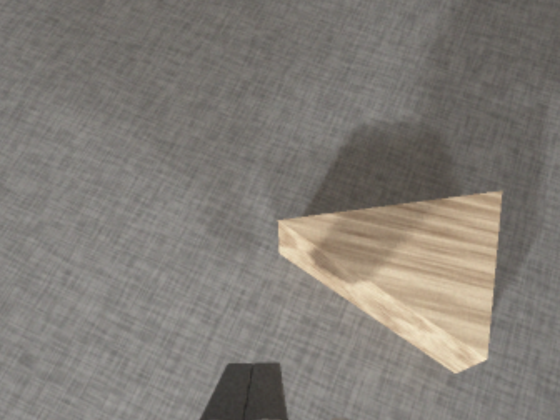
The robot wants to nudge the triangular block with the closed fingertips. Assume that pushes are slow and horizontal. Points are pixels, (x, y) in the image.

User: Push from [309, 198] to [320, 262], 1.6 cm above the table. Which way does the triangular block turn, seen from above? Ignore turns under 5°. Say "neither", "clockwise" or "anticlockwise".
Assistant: anticlockwise
